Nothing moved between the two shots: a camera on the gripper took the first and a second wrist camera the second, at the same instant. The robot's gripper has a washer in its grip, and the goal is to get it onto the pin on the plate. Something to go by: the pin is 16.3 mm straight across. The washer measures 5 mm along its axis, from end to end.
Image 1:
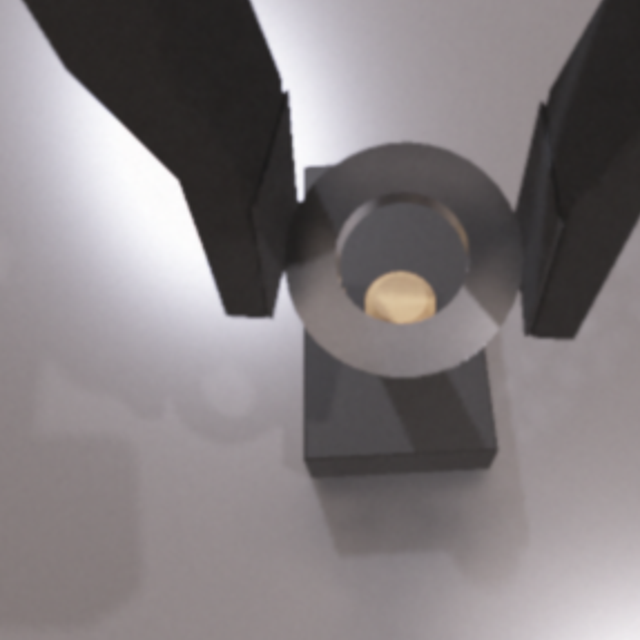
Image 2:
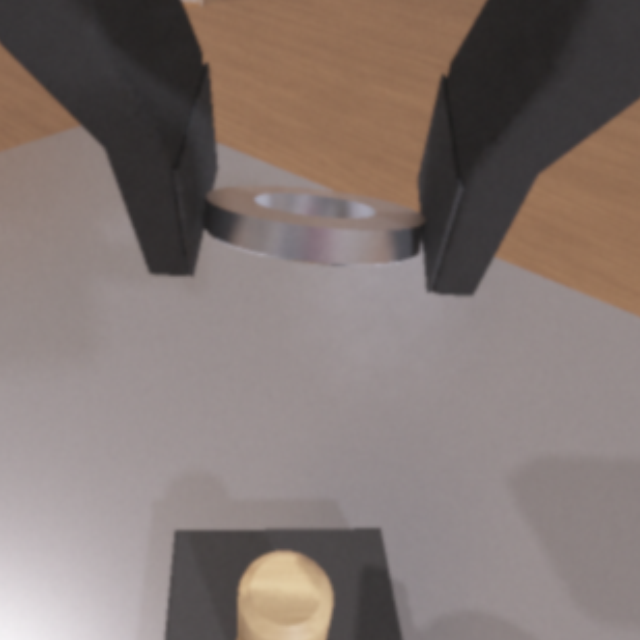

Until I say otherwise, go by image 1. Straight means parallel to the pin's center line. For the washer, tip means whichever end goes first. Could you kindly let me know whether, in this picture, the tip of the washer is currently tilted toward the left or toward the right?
The tip is tilted toward the right.
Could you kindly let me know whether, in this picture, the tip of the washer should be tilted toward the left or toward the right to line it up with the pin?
The tip should be tilted toward the left.
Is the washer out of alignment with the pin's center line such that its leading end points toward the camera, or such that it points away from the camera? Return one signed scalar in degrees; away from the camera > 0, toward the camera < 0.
19
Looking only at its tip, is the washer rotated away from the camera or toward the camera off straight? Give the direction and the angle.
Away from the camera, 19°
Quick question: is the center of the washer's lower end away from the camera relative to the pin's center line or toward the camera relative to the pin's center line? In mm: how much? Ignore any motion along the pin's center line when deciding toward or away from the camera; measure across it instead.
25 mm toward
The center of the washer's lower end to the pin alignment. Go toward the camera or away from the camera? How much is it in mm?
25 mm away
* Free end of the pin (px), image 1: (400, 298)
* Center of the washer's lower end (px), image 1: (402, 264)
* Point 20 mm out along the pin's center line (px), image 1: (401, 251)
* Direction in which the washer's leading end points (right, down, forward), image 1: [0.09, 0.12, 0.99]
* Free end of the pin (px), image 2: (286, 589)
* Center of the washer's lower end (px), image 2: (311, 236)
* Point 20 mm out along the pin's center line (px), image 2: (294, 521)
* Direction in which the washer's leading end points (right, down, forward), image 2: [-0.10, 0.95, 0.31]
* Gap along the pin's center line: 55 mm
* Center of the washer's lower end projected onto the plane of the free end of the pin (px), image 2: (289, 468)
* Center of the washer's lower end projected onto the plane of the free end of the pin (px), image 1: (399, 400)
